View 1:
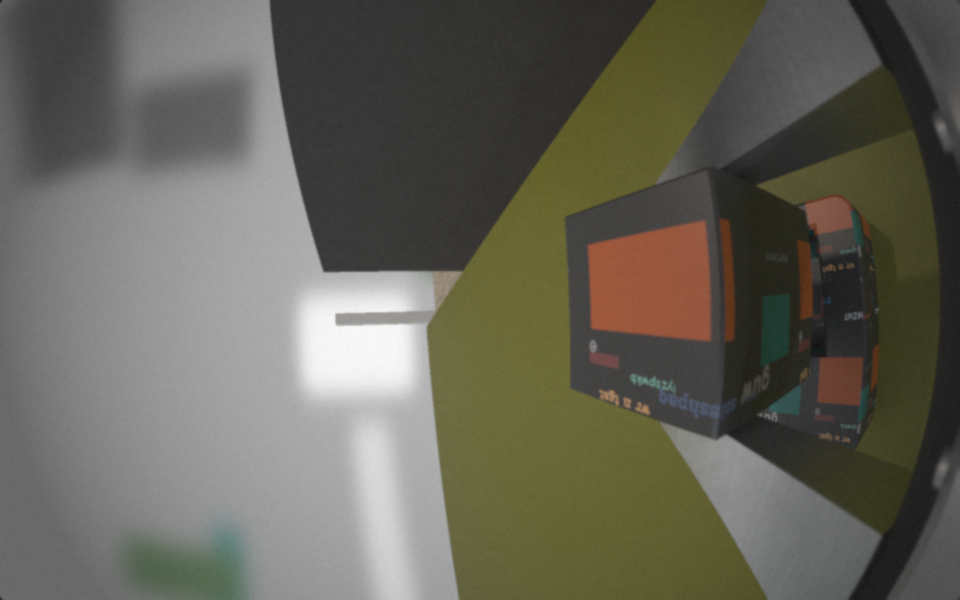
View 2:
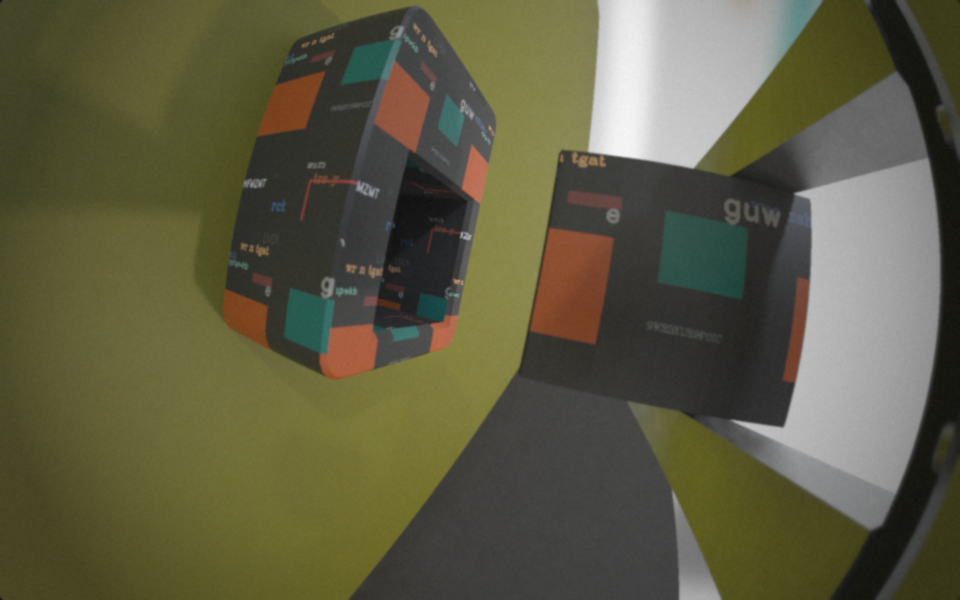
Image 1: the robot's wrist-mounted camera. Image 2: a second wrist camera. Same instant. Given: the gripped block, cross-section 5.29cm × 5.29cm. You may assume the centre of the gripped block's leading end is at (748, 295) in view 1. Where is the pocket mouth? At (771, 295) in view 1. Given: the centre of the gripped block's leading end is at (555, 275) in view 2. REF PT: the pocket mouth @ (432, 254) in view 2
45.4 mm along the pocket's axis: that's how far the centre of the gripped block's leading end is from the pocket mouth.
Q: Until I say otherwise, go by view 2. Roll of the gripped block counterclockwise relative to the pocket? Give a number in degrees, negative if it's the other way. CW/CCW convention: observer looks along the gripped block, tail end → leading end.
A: -4
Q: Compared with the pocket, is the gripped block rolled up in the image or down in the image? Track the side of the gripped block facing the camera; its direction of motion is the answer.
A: Up
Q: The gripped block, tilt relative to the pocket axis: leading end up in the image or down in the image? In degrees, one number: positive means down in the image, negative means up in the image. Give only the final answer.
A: 1
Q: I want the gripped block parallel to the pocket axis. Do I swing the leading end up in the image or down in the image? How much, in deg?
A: 1 degree up
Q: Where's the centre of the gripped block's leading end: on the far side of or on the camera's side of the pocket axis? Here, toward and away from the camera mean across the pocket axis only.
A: Camera's side
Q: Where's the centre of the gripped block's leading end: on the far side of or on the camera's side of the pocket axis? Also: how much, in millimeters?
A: 10.1 mm to the camera's side
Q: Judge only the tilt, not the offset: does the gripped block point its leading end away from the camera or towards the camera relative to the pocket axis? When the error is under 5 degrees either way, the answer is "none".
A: none
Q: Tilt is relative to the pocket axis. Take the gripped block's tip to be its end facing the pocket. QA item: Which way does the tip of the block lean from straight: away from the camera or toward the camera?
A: The tip leans 2° away from the camera.
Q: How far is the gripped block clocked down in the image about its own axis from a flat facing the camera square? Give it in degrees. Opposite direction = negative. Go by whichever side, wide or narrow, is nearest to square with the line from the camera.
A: -7
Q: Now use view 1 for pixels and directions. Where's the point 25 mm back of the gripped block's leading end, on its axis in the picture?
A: (714, 298)
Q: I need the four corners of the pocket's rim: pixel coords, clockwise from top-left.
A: (723, 248), (813, 228), (822, 353), (730, 351)
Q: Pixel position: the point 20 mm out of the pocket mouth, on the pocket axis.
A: (754, 295)
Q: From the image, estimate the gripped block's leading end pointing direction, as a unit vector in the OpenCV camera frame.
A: [0.94, -0.04, 0.34]
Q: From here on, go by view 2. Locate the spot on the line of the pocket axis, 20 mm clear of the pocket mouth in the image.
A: (484, 264)
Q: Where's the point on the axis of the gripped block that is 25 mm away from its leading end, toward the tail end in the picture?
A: (640, 290)
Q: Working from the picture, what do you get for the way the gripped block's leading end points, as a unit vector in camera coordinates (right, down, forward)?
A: [-0.92, -0.18, 0.34]
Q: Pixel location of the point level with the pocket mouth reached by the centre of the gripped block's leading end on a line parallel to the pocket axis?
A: (418, 249)
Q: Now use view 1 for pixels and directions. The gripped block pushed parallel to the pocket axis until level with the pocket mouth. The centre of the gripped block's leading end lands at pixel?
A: (789, 294)
